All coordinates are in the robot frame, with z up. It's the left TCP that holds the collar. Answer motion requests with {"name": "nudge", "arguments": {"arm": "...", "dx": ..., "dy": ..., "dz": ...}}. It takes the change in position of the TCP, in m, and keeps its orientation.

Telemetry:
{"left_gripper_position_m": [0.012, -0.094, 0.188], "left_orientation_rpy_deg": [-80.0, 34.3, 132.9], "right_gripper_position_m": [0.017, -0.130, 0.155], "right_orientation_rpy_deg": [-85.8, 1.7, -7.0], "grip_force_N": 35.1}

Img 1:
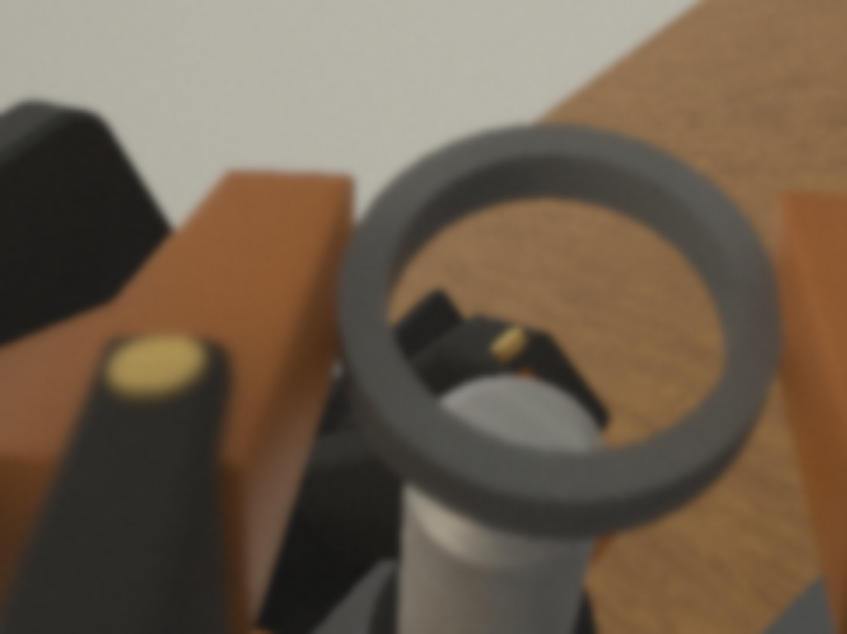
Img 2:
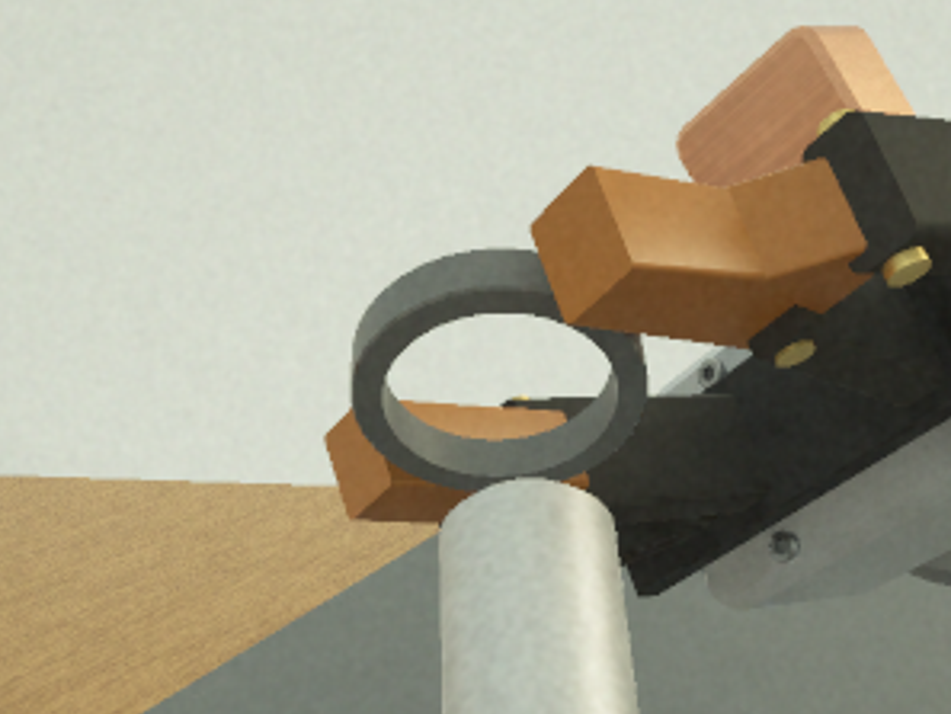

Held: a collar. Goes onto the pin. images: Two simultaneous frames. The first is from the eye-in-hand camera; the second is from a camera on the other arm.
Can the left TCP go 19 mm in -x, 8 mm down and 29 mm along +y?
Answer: {"name": "nudge", "arguments": {"arm": "left", "dx": -0.019, "dy": 0.029, "dz": -0.008}}
